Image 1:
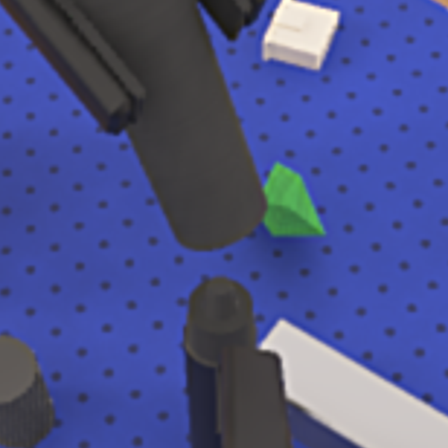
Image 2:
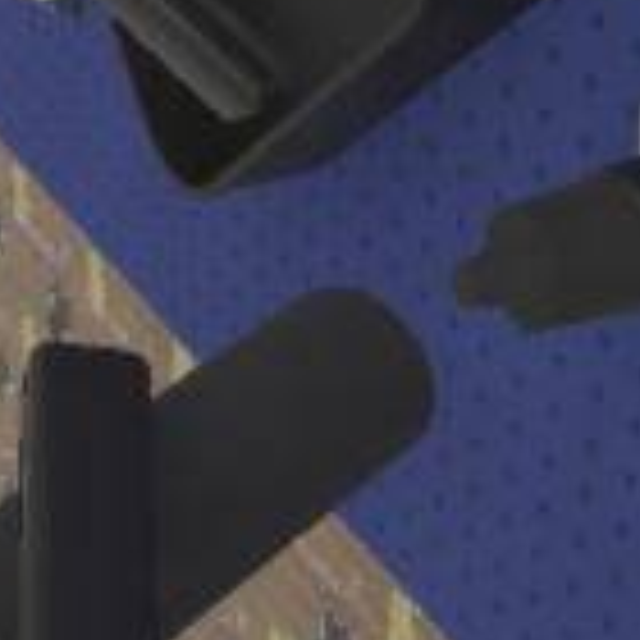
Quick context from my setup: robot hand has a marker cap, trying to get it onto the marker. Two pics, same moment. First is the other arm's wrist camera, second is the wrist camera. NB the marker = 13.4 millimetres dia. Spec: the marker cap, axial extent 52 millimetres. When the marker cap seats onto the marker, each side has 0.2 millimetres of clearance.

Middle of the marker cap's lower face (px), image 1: (220, 218)
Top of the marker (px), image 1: (220, 284)
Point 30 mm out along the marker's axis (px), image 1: (220, 166)
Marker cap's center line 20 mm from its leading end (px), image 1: (177, 112)
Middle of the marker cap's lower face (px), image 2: (358, 369)
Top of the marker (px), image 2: (462, 286)
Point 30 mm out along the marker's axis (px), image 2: (166, 371)
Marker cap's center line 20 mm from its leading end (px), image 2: (219, 472)
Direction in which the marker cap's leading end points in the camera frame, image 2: [0.66, -0.41, 0.63]
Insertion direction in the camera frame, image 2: [0.91, -0.25, 0.32]
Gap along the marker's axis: 12.5 mm
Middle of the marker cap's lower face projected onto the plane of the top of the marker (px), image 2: (477, 333)
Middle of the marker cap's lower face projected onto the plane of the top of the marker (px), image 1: (220, 263)
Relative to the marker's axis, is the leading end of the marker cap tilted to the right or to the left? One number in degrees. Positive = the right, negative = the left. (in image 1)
+19
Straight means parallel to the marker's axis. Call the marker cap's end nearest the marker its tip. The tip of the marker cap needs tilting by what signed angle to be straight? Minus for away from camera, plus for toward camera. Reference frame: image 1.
-16°
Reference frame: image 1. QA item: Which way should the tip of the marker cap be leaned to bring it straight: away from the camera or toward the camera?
The tip should be leaned 16° away from the camera.
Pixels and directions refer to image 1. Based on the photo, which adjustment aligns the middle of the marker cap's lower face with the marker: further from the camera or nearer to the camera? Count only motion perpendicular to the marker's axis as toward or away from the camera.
Nearer
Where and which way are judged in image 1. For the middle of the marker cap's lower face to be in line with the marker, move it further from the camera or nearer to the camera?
Nearer
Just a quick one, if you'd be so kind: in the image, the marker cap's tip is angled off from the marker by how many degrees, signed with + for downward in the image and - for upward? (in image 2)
-14°
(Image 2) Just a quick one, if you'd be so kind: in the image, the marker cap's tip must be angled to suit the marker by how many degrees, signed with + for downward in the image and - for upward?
+14°
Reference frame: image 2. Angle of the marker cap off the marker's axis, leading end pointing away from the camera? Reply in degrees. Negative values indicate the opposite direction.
+20
